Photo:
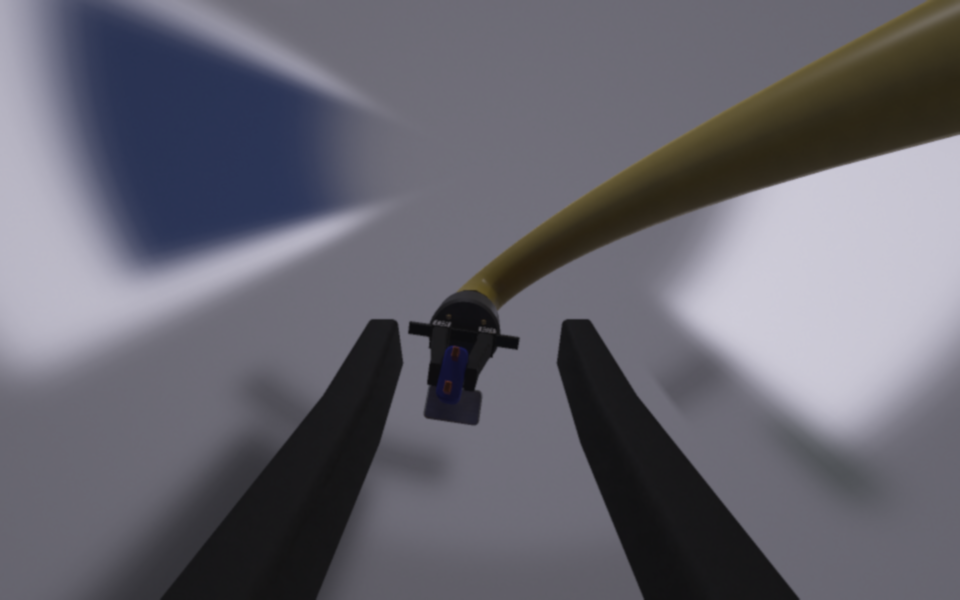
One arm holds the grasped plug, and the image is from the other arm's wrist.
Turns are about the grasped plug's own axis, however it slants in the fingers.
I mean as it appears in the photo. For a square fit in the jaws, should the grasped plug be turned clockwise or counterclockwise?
Counterclockwise
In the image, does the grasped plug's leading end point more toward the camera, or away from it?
Toward
